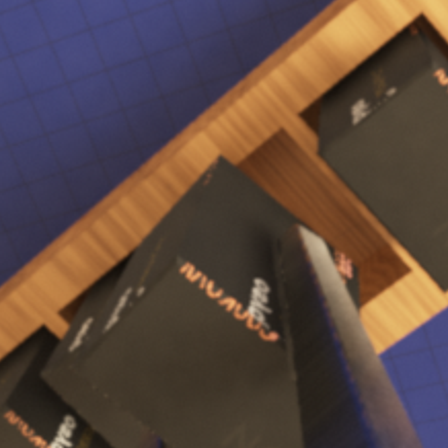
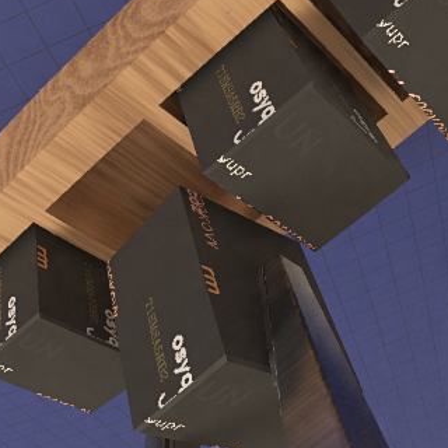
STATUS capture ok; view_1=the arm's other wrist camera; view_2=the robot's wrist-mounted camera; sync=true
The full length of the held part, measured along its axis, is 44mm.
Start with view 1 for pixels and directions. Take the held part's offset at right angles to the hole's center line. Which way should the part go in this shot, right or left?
It should go right.

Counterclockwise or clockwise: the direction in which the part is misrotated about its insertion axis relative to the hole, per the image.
counterclockwise

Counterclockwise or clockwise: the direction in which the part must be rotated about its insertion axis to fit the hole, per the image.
clockwise

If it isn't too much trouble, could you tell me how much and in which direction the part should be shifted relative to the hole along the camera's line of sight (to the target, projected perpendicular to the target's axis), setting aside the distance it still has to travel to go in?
2 mm away from the camera

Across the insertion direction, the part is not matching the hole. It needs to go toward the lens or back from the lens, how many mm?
Back from the lens, 2 mm.

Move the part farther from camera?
Yes
